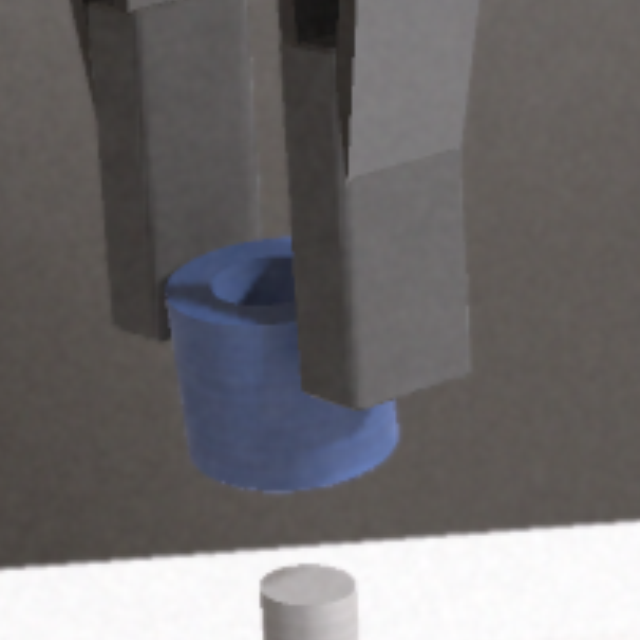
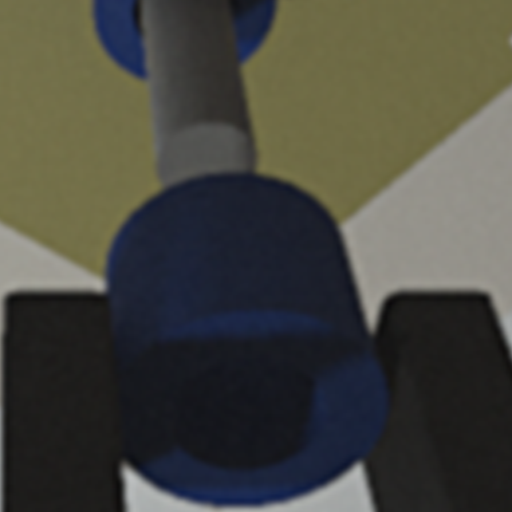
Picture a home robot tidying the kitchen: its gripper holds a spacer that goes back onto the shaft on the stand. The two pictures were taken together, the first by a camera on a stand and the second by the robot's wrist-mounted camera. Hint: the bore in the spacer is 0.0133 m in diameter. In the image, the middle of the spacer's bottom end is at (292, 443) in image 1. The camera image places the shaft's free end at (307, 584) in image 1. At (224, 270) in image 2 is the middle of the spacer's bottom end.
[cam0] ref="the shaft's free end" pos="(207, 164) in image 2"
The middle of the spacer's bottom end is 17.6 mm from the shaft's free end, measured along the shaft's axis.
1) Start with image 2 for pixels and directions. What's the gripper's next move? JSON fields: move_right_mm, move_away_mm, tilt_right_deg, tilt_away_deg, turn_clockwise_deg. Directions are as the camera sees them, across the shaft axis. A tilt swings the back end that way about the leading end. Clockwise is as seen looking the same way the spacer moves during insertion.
{"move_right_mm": -0.2, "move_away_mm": 0.7, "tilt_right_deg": 0, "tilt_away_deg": 5, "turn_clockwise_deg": 0}
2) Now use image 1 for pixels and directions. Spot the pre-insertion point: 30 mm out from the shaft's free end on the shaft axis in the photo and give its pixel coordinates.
(291, 339)
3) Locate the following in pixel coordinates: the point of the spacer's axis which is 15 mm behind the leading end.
(276, 323)
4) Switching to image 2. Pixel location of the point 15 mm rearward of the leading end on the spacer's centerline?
(240, 374)
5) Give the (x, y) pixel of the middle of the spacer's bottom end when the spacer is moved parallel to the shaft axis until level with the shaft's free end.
(208, 159)
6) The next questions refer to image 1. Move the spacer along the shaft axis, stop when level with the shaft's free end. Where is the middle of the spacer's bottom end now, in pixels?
(302, 586)
